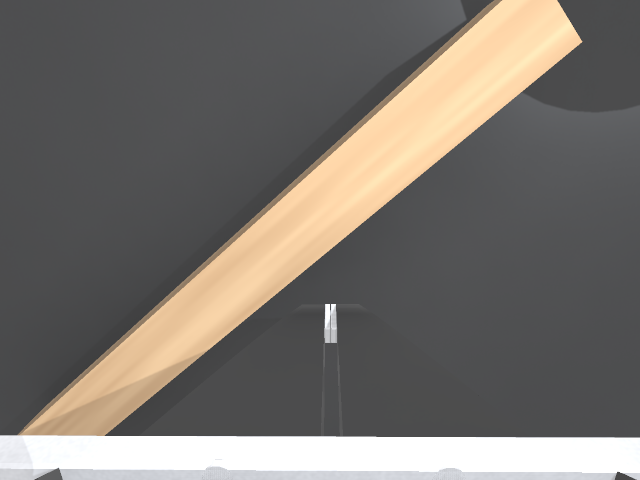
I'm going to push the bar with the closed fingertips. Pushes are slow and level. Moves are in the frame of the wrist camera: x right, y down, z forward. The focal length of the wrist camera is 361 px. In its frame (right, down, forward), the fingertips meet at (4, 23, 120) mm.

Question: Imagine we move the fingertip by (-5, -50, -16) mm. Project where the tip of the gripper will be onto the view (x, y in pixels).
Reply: (316, 148)

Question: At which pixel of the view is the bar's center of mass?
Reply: (236, 276)

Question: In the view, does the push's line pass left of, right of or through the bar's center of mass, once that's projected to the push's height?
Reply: Right of it

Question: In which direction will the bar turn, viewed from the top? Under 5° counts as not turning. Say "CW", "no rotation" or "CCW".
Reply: CCW
